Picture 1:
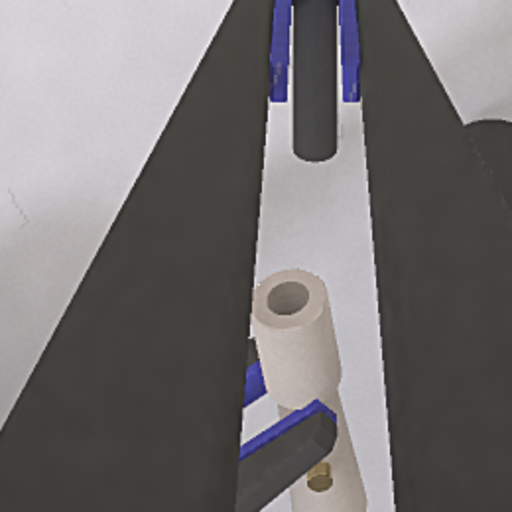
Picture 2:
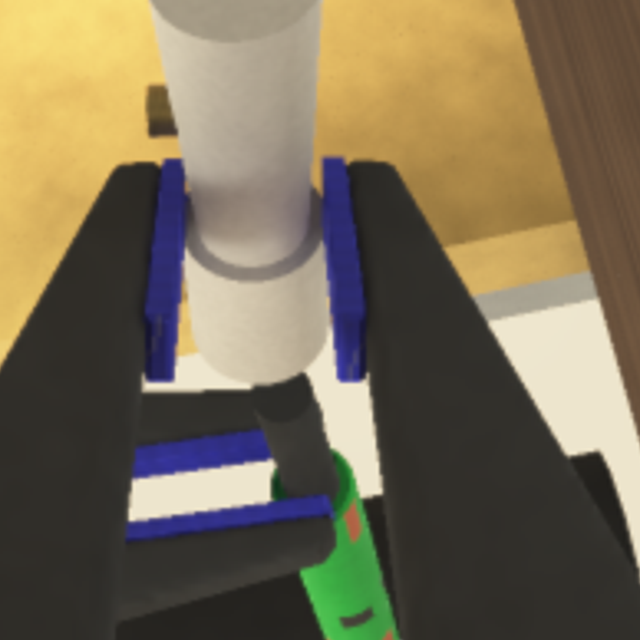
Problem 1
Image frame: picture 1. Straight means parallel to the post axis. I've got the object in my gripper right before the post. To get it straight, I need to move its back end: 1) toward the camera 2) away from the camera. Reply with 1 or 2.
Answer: 1
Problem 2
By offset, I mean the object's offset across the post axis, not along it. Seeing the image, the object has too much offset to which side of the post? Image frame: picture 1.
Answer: The left
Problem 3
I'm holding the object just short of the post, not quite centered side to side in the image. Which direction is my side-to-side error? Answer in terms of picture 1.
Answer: Leftward.
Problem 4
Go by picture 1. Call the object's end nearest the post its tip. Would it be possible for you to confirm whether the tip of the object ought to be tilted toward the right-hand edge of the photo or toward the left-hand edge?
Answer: It ought to be tilted toward the right-hand edge.
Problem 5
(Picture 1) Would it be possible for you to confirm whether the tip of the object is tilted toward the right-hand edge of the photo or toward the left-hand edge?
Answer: It is tilted toward the left-hand edge.
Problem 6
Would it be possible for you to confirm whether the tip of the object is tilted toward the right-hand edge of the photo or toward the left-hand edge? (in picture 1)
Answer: It is tilted toward the left-hand edge.
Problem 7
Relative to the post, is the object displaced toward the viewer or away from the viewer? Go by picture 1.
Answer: Away from the viewer
